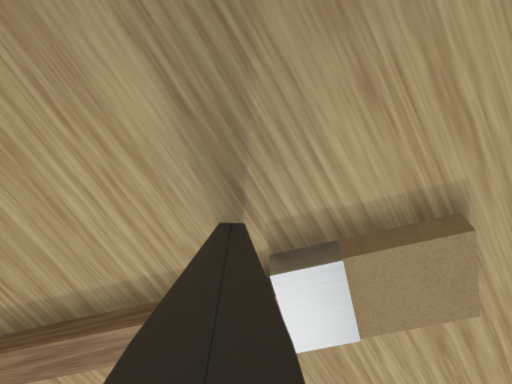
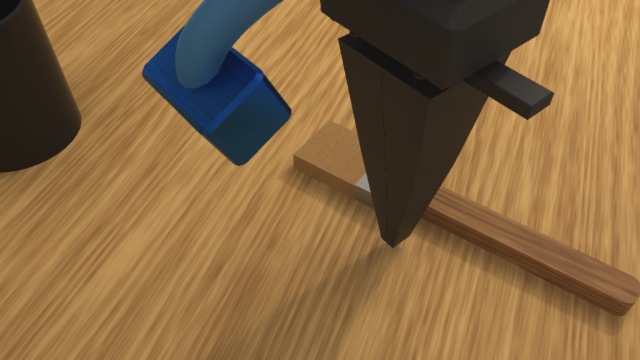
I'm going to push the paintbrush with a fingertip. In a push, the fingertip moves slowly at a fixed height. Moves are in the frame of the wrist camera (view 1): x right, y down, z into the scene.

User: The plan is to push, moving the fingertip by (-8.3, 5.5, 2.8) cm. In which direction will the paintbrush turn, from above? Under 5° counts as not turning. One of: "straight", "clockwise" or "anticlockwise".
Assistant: anticlockwise

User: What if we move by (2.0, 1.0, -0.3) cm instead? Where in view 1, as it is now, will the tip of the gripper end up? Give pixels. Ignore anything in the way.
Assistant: (288, 264)
